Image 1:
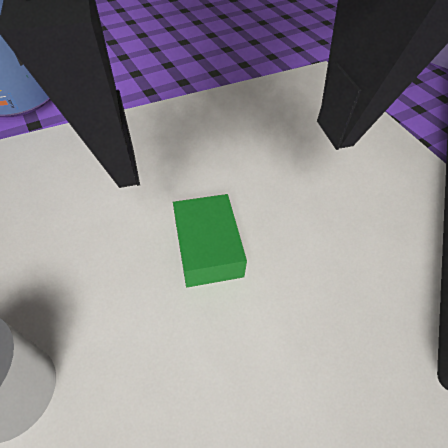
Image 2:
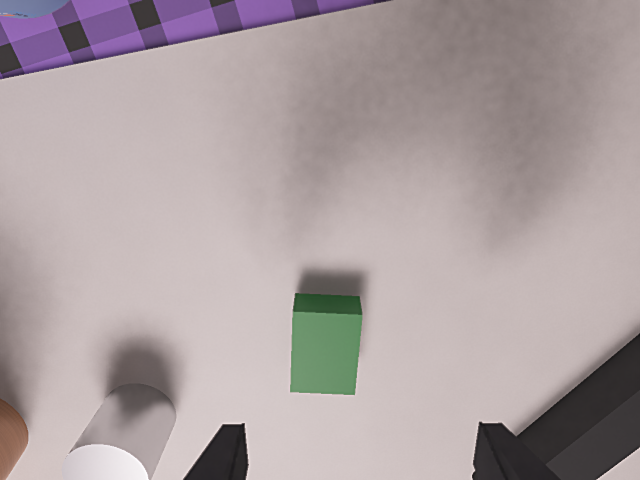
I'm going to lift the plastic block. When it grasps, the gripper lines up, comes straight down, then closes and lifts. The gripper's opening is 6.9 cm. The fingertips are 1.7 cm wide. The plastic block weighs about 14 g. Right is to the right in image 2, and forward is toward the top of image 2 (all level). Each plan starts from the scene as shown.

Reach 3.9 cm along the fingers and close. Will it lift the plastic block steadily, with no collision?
No.

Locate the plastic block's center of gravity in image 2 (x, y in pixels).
(324, 344)

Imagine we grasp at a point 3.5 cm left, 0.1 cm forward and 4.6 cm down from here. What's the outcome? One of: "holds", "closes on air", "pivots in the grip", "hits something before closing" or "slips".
hits something before closing

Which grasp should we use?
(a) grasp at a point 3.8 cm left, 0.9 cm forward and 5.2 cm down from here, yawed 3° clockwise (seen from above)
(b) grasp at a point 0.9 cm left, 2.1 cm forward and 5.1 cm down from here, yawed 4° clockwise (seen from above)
(b)
